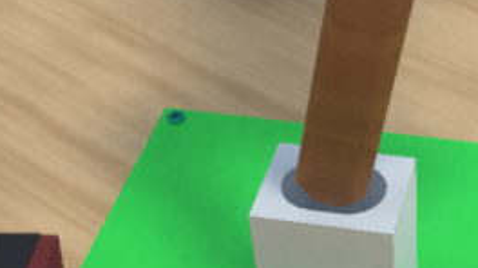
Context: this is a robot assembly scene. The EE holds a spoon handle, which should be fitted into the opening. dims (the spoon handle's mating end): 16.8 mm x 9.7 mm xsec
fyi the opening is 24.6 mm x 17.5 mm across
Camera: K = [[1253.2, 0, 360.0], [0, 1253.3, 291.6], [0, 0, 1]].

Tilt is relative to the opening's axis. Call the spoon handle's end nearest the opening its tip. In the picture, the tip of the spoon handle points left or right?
left
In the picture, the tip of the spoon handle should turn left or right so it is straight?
right
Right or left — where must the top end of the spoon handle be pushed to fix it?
It must be pushed to the left.
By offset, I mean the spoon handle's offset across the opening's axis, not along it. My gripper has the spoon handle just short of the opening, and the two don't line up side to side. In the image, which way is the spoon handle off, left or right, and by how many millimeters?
Left, 1 mm
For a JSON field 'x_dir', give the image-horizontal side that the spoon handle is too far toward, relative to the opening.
left
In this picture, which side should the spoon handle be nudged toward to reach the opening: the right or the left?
It should be nudged toward the right.
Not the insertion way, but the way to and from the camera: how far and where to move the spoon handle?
4 mm farther from the camera
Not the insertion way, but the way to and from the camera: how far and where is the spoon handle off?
4 mm too close to the camera
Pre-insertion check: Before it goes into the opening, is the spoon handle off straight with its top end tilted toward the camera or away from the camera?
Its top end is tilted 4° toward the camera.
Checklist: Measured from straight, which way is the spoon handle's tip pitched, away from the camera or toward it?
The tip is pitched 4° away from the camera.
